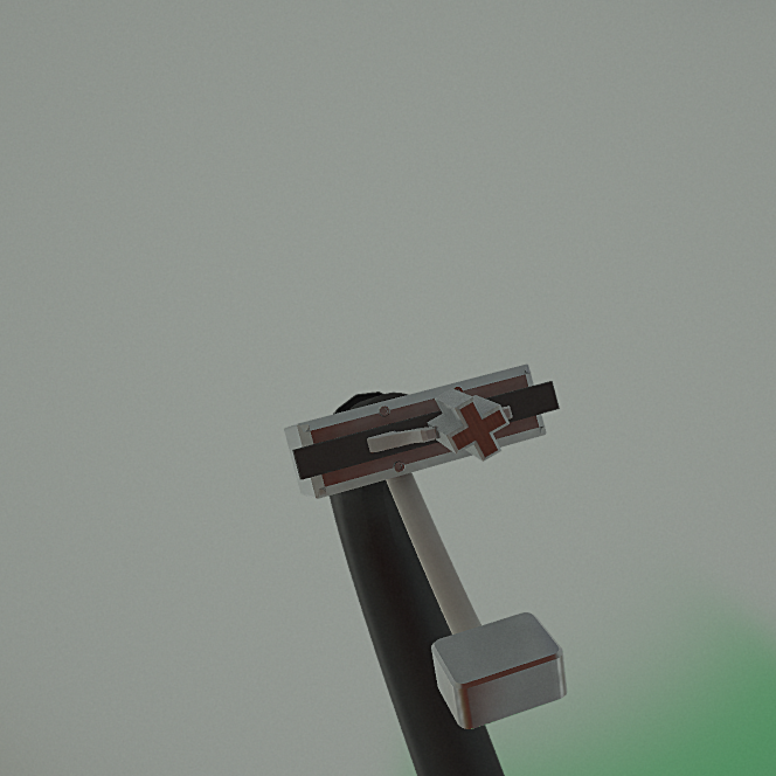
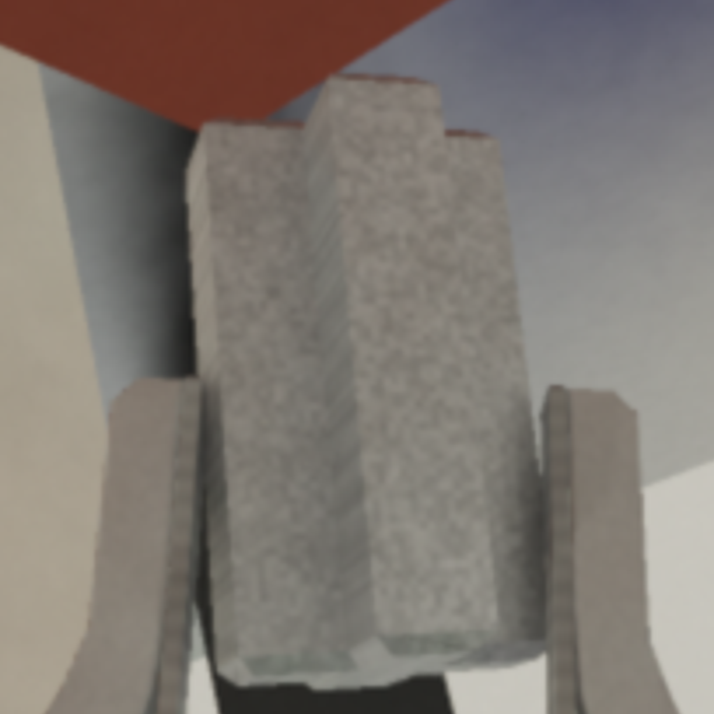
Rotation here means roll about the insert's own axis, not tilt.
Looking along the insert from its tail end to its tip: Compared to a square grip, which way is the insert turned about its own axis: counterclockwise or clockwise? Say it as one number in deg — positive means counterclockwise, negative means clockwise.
-16

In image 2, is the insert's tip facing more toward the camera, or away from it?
away

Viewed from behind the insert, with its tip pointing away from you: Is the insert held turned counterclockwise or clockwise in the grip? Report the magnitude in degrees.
clockwise, 16°
